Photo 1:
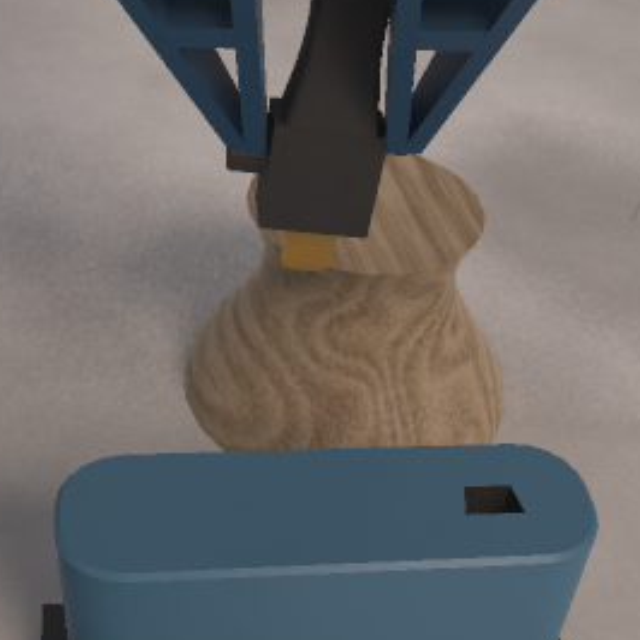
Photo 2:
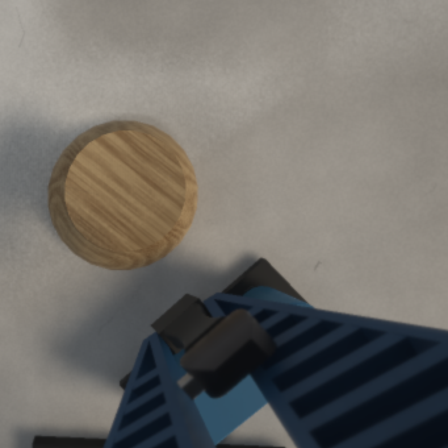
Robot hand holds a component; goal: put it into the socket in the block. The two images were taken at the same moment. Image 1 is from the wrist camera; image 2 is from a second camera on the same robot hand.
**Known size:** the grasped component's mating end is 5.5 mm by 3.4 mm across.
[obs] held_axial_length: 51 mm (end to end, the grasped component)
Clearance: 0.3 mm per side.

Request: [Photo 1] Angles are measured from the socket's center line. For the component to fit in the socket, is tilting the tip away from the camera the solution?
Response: Yes
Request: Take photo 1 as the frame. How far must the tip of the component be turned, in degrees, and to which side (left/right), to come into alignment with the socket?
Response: 5 degrees, right
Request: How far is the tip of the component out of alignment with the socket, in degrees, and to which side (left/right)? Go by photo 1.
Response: 5 degrees, left
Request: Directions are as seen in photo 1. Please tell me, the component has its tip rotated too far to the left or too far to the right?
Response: Too far to the left.
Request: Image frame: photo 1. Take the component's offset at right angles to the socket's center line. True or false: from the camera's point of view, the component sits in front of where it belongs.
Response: False
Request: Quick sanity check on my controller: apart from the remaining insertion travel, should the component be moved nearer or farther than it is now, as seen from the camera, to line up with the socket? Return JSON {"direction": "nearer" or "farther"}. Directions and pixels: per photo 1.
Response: {"direction": "nearer"}
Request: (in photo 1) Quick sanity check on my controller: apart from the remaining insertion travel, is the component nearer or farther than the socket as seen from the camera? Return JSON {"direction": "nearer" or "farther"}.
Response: {"direction": "farther"}
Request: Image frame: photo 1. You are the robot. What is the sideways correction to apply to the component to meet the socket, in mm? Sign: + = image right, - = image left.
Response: +24 mm
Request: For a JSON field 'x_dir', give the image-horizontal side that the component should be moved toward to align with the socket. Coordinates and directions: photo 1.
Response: right
